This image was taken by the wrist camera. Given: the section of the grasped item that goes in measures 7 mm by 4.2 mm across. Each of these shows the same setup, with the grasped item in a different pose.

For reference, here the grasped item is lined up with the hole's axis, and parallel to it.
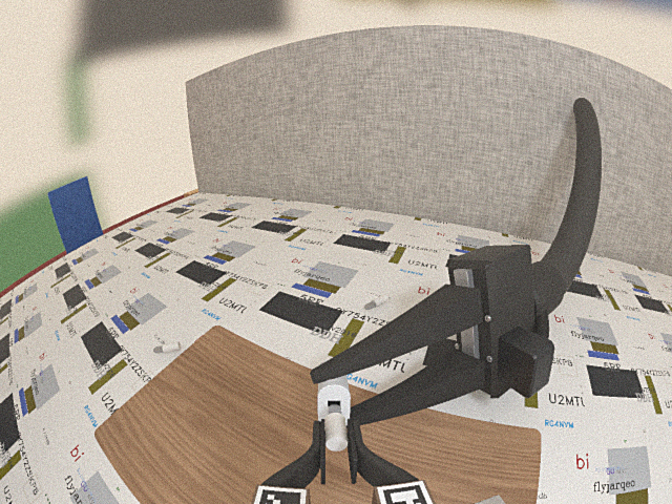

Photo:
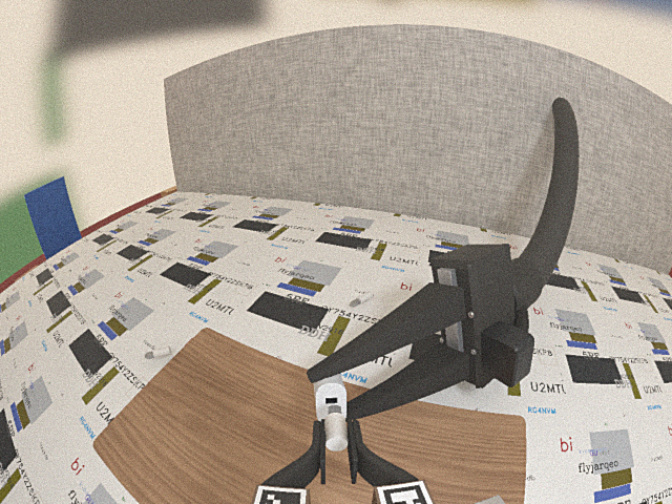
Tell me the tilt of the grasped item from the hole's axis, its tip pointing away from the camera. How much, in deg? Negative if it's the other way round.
+2.0
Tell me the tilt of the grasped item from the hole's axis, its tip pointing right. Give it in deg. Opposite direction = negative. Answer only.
+4.6
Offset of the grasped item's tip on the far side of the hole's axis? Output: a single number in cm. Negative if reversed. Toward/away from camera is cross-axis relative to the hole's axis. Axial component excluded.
-0.34
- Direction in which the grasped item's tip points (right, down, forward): [-0.04, 0.01, 1.00]

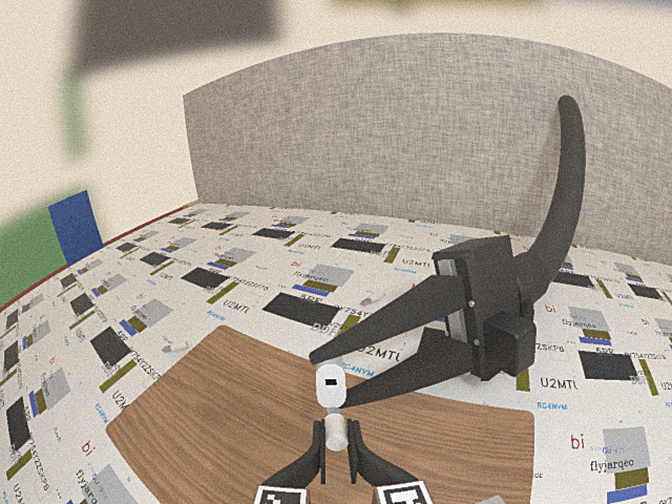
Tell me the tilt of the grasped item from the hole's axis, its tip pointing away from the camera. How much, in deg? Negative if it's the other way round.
+1.4
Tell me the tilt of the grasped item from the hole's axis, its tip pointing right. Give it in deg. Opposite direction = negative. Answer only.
-1.5
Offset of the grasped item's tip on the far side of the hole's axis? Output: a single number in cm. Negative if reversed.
+0.67
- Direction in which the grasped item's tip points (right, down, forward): [-0.06, 0.06, 1.00]

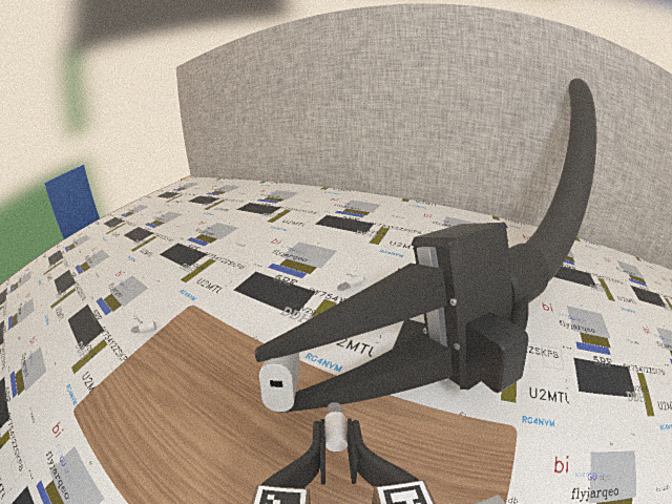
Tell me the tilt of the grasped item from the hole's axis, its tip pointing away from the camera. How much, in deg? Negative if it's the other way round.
-0.3
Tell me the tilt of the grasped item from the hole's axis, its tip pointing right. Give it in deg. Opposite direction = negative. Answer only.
0.0
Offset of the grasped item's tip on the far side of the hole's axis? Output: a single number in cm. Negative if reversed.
+0.73
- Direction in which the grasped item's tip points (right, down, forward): [-0.04, -0.06, 1.00]

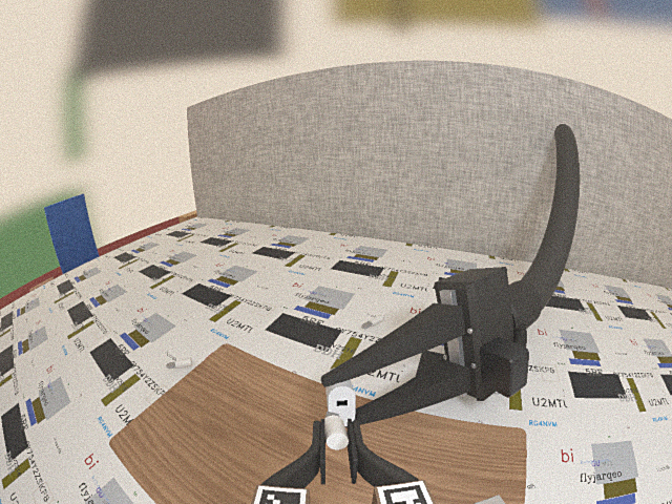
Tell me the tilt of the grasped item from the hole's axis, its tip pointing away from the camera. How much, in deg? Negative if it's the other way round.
+5.3
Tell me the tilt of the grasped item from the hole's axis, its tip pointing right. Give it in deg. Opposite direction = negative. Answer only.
-2.5
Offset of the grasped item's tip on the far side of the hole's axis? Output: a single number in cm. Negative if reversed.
-0.95
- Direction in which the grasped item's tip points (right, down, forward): [-0.10, 0.19, 0.98]

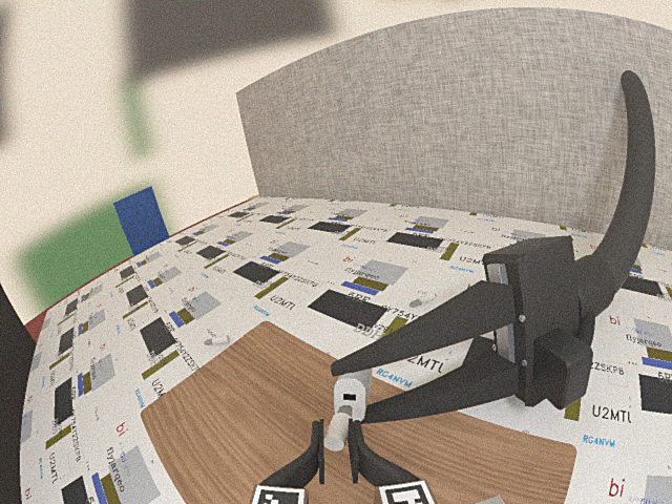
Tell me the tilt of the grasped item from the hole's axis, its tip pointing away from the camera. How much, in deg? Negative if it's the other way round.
0.0
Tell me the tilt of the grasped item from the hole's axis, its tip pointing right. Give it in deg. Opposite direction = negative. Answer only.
0.0
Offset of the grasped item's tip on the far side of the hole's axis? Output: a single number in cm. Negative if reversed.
+0.23
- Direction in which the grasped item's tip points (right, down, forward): [0.22, 0.00, 0.98]

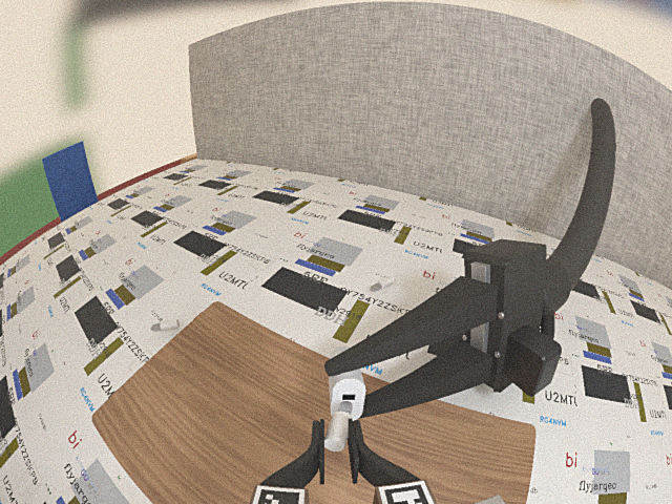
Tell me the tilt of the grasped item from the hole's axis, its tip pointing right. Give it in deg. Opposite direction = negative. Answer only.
+15.6
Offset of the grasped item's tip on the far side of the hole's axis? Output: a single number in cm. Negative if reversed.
+0.20
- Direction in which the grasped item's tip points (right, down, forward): [0.21, -0.11, 0.97]

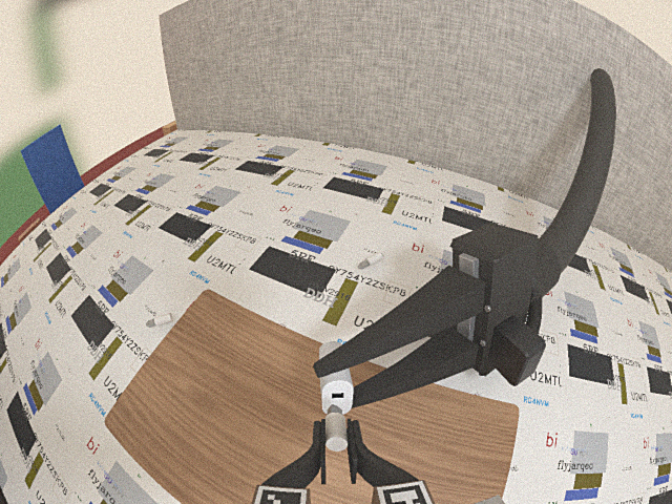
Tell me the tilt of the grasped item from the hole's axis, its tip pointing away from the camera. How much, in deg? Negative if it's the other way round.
+16.9
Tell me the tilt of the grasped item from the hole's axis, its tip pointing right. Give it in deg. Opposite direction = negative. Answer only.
+1.9
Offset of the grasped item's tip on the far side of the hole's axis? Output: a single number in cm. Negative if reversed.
-0.29
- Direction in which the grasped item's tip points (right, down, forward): [-0.04, 0.01, 1.00]
